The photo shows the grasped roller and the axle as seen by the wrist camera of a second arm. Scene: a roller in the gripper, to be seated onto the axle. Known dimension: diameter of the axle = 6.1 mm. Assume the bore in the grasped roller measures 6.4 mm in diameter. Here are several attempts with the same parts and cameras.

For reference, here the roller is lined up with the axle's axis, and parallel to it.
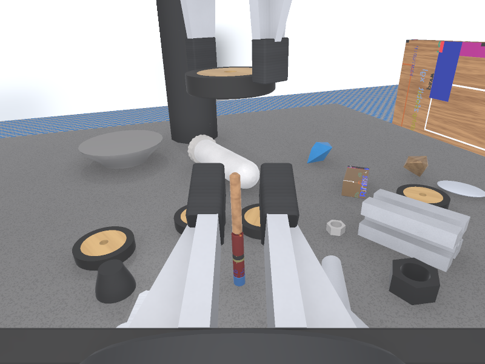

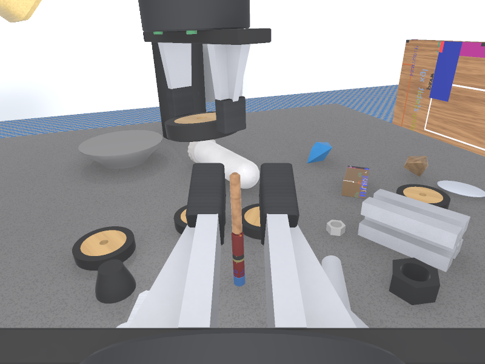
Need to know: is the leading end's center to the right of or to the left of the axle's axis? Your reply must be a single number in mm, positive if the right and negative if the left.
-16.2
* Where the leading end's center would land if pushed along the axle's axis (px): [206, 158]
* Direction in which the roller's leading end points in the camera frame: [0.10, 0.93, 0.35]

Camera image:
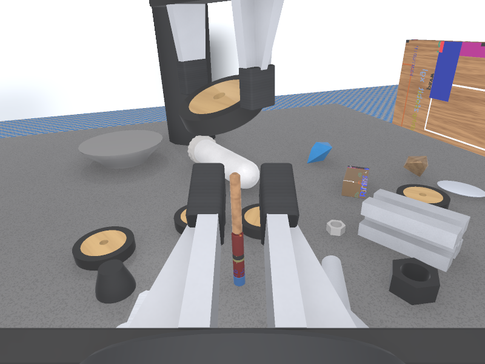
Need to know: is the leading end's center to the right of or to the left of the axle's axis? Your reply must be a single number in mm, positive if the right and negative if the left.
-3.4
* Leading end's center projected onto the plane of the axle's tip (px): [228, 172]
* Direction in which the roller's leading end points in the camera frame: [0.31, 0.73, 0.61]
